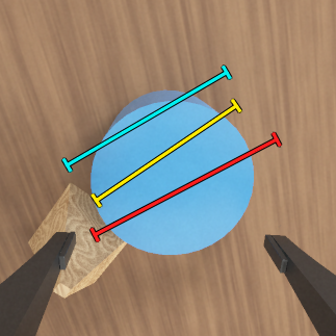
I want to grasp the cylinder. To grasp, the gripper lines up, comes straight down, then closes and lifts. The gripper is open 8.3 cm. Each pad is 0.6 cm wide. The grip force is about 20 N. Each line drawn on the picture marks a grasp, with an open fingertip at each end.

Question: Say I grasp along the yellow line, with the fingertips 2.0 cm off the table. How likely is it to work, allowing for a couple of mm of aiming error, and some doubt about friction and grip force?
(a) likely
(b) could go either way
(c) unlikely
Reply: a
